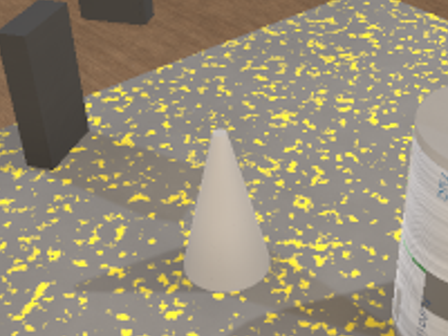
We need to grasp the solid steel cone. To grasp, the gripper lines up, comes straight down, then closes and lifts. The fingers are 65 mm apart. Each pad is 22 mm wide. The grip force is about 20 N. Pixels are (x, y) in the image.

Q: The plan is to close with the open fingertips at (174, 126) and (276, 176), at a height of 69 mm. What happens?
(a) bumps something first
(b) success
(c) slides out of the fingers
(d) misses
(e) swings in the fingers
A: b
